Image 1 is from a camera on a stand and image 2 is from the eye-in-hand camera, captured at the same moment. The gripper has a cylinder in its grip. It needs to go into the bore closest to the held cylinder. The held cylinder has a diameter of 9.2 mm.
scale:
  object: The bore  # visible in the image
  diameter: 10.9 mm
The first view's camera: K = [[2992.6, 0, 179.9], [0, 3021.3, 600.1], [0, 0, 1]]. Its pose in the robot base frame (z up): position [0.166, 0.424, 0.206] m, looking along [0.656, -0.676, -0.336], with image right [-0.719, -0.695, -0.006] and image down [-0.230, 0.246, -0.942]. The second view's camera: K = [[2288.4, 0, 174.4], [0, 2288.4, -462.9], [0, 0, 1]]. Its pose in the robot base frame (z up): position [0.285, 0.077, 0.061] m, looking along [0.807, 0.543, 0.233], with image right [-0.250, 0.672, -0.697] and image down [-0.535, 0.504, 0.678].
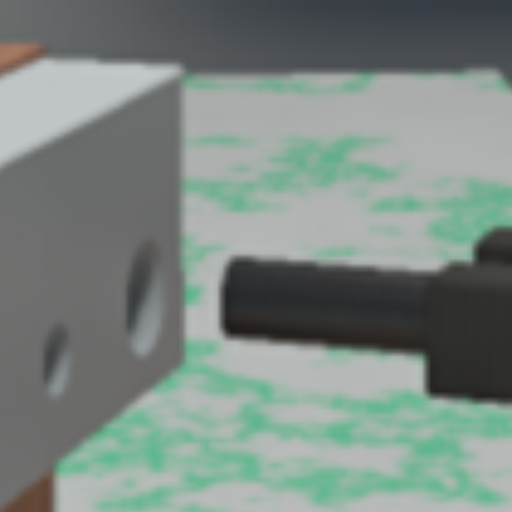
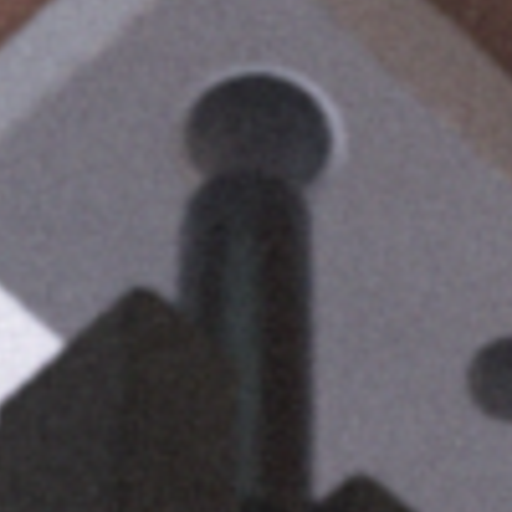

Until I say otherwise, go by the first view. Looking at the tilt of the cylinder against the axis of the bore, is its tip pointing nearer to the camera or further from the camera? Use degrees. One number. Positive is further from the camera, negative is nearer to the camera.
-0.1
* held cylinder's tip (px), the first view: (231, 297)
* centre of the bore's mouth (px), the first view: (145, 297)
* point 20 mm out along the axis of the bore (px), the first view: (318, 311)
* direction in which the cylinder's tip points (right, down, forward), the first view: [-0.95, -0.11, 0.30]
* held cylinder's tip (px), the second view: (246, 227)
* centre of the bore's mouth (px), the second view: (258, 145)
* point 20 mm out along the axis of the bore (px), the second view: (250, 307)
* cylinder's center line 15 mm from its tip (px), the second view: (241, 360)
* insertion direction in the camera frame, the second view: [0.06, -0.27, 0.96]
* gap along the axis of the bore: 10.0 mm
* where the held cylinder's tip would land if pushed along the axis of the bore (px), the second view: (250, 151)
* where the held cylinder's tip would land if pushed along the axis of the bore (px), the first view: (145, 291)
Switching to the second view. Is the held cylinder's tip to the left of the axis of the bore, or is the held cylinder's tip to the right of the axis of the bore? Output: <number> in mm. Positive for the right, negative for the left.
-0.5
